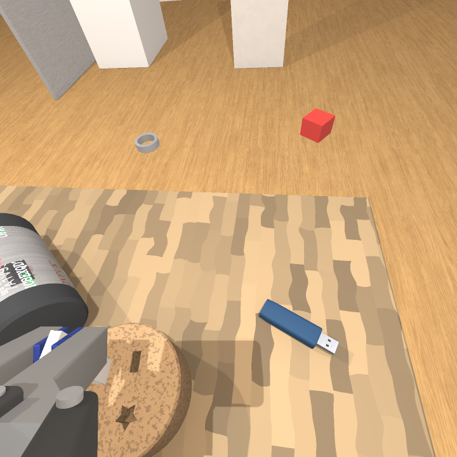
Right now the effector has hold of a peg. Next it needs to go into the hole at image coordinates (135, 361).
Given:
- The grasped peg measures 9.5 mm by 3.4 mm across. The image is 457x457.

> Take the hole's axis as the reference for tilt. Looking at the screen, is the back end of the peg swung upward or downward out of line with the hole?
upward

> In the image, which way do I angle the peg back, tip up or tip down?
Tip up

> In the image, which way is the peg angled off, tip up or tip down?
Tip down

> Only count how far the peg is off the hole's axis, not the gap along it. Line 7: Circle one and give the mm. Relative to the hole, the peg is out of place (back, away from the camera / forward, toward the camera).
Forward, toward the camera, 2.9 mm

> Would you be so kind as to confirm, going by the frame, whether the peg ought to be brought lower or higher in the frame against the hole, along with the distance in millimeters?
Higher, 9.0 mm

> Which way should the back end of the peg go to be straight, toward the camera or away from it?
Away from the camera, by 5.2°.
